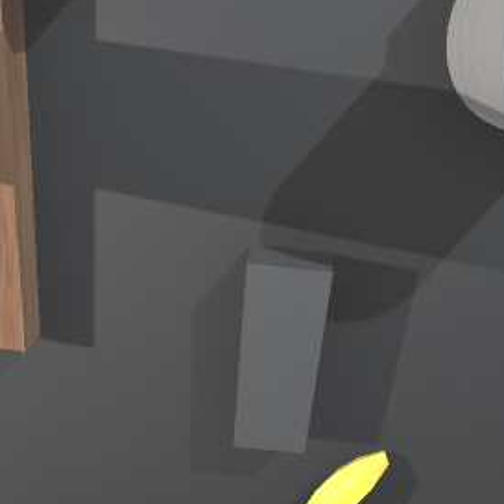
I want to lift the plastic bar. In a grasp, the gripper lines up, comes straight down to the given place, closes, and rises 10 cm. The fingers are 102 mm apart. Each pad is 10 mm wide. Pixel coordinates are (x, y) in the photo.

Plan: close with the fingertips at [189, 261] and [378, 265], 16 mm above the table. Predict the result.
It's held firmly, and lifts cleanly.
